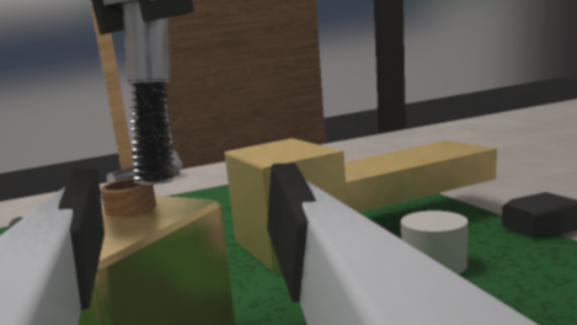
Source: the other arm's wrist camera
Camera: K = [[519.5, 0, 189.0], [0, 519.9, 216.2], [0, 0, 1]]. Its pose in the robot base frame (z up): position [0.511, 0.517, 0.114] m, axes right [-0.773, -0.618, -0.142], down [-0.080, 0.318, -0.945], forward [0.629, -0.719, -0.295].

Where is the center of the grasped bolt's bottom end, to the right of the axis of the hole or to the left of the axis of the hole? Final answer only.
right
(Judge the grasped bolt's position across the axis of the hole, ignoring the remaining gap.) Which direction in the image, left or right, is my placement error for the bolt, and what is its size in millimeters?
Right, 11 mm
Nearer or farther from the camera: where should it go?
farther
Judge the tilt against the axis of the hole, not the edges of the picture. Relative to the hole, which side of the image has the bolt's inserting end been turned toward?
Left
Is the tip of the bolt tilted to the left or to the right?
The tip is tilted to the left.
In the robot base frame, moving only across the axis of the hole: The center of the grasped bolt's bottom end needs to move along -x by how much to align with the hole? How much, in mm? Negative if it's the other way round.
-16
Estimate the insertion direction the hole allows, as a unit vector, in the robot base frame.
[0.00, 0.00, -1.00]
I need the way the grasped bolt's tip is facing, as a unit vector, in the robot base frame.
[0.05, 0.11, -0.99]
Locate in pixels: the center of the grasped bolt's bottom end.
[154, 181]
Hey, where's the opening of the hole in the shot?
[126, 184]
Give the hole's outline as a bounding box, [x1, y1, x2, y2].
[104, 178, 147, 190]
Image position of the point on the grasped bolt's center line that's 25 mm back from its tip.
[150, 112]
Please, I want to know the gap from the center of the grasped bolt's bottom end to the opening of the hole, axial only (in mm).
2
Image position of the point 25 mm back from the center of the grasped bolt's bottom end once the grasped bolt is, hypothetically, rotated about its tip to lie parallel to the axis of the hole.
[143, 113]
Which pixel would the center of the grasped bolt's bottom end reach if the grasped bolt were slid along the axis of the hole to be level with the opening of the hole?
[155, 186]
